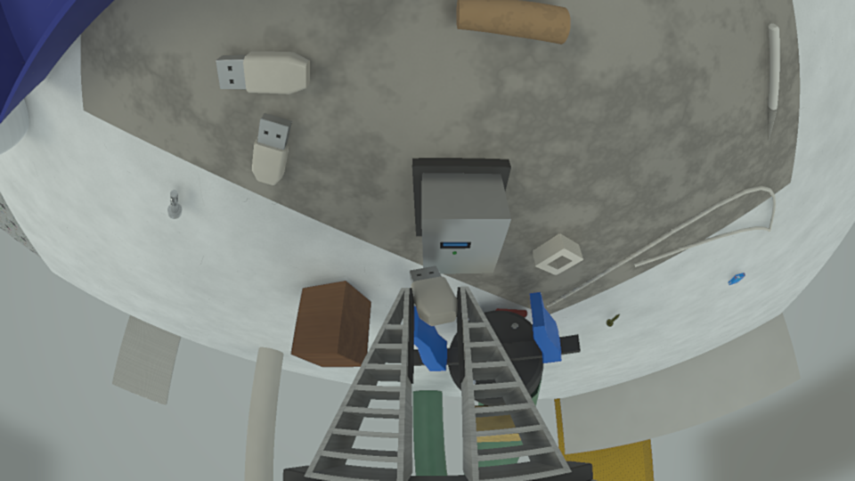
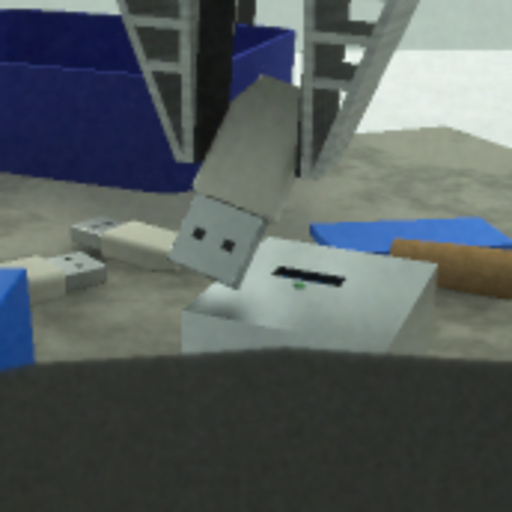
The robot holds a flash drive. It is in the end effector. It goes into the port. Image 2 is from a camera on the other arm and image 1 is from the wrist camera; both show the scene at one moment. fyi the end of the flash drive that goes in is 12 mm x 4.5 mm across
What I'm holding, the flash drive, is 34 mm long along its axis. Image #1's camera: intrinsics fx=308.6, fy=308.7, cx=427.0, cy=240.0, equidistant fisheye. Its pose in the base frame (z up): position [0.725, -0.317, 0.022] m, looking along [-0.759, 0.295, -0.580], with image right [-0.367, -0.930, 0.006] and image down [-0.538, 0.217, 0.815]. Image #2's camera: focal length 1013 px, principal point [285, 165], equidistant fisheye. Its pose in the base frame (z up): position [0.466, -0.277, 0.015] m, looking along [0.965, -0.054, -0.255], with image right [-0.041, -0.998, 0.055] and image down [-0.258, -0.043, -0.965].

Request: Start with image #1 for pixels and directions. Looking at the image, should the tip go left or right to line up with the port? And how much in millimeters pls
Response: 13.8 mm right

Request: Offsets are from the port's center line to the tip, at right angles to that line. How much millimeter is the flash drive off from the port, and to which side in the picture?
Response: 13.8 mm to the left

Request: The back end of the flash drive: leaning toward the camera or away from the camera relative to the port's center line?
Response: Toward

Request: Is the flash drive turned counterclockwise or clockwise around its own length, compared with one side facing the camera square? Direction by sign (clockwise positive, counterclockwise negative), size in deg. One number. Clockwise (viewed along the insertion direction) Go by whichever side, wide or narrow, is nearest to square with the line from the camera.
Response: 14.0

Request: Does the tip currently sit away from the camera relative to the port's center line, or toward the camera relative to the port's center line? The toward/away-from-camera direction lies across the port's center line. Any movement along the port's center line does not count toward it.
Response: Away

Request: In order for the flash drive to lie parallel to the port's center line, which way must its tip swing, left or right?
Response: Right

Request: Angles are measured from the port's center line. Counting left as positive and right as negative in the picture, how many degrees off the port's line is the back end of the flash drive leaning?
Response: -12.8°

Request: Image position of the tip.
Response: [423, 272]

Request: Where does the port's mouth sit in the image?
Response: [455, 245]

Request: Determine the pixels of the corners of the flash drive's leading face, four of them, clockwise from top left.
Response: [409, 270], [436, 265], [436, 274], [410, 279]

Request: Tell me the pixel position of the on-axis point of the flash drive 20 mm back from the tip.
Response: [433, 296]

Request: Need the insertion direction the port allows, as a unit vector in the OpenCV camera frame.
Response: [-0.01, -0.81, 0.58]

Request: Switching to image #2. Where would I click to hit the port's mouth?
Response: [308, 276]

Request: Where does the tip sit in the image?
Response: [202, 274]

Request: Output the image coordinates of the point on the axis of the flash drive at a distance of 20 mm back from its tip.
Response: [253, 163]

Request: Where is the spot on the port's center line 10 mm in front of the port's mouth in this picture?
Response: [312, 221]

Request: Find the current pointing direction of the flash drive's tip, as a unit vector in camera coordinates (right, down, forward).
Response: [-0.40, 0.89, -0.21]

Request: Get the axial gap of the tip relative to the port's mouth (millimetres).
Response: 3.3

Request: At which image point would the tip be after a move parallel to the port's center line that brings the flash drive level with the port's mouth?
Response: [201, 293]

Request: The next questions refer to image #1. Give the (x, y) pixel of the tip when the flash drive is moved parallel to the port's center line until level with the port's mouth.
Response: [423, 265]

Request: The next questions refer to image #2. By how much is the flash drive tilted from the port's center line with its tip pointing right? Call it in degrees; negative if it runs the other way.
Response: -21.2

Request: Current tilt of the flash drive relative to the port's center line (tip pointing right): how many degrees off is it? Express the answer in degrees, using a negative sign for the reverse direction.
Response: -21.2
